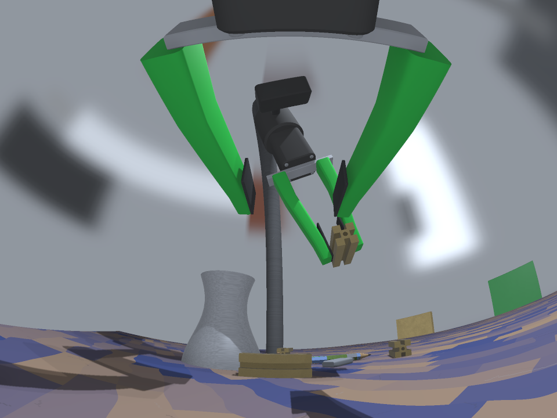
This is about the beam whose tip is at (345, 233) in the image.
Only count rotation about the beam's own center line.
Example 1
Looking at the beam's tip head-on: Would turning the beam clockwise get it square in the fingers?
no

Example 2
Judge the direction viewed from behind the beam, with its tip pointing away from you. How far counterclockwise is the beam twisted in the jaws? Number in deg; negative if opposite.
10

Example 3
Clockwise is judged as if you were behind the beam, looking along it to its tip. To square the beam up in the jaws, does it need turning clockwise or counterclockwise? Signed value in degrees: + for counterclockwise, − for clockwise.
-10

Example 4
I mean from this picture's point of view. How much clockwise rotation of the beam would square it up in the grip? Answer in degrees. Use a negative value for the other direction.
-10
